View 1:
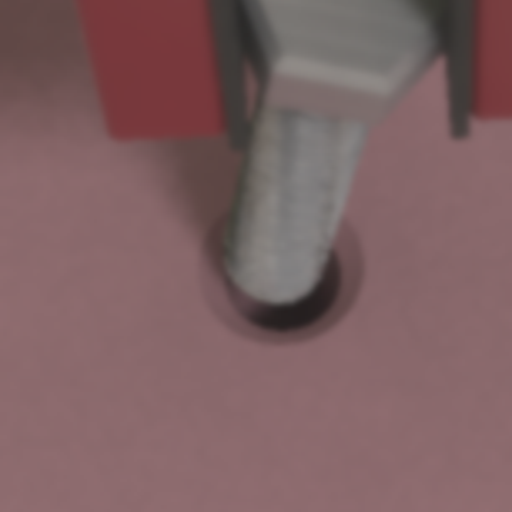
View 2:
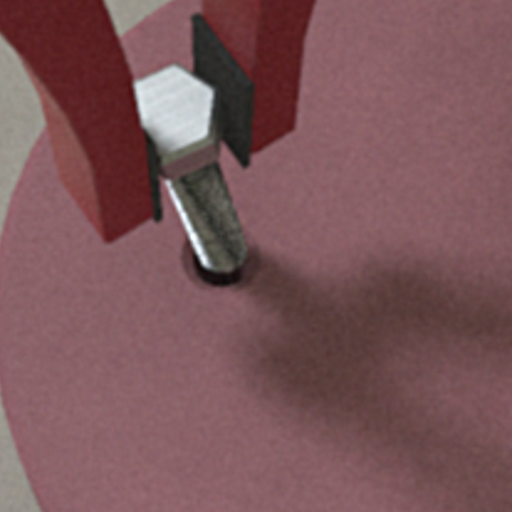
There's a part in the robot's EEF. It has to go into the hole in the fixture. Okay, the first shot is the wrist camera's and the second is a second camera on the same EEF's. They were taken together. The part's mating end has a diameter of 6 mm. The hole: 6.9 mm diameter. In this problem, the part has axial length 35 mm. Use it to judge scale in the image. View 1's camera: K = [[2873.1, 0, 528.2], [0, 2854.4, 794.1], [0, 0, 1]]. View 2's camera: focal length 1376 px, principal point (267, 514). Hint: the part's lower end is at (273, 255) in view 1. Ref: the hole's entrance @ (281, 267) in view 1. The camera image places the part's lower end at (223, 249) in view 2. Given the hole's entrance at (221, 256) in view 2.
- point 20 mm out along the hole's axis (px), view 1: (249, 109)
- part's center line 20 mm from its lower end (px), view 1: (311, 115)
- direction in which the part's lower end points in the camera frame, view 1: [-0.18, 0.17, 0.97]
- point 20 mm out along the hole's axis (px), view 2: (226, 177)
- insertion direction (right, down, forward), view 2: [-0.06, 0.24, 0.97]
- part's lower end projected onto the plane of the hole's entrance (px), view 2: (223, 255)
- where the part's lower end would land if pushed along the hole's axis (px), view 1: (275, 266)
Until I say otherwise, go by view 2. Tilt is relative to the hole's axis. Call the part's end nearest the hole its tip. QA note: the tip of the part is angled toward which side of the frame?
Right
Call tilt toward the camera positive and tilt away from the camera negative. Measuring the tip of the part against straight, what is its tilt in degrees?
-3°
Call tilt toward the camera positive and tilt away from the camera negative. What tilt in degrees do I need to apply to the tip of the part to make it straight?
+3°
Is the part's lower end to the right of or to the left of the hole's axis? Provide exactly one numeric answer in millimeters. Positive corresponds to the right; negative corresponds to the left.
0.3
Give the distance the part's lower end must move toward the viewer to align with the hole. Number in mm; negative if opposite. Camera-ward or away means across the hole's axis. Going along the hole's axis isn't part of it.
0.1
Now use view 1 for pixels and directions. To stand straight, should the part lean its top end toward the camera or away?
away
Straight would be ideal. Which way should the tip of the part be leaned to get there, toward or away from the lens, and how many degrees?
Toward the lens, 5°
